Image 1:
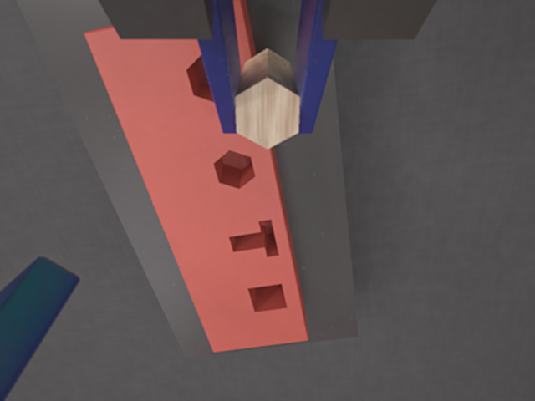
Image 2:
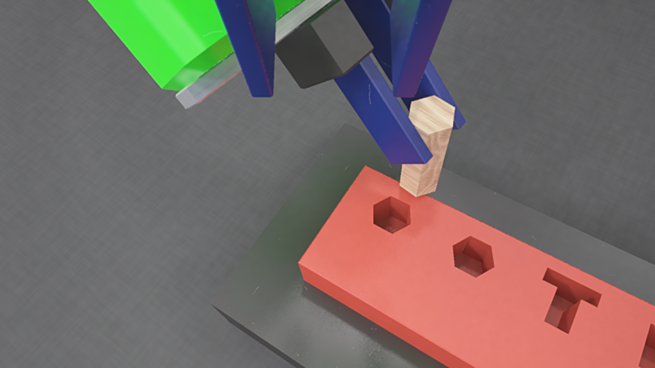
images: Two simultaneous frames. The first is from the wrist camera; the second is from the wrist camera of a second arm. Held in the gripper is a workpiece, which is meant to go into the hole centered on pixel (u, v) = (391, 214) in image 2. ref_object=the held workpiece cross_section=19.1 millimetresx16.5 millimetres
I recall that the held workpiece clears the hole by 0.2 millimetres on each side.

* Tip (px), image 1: [267, 75]
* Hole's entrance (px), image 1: [210, 78]
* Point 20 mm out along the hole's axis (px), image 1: [202, 91]
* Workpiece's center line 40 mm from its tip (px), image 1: [267, 105]
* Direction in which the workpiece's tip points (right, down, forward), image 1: [0.00, -0.51, 0.86]
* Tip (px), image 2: [418, 179]
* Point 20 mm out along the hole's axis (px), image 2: [394, 193]
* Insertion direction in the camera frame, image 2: [0.06, 0.51, 0.86]
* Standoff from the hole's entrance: 1.9 mm
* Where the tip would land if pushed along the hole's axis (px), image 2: [418, 181]
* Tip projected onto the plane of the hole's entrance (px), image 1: [267, 74]

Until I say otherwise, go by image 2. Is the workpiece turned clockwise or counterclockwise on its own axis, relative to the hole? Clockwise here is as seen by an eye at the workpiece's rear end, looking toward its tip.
Clockwise

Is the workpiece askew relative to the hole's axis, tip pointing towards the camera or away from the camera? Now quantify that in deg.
0°

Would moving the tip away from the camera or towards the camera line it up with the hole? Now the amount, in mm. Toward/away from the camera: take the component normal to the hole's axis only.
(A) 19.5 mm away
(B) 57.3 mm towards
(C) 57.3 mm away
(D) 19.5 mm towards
D

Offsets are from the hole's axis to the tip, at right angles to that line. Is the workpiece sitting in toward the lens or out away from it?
out

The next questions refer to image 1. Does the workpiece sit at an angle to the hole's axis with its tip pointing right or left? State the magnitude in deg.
0°
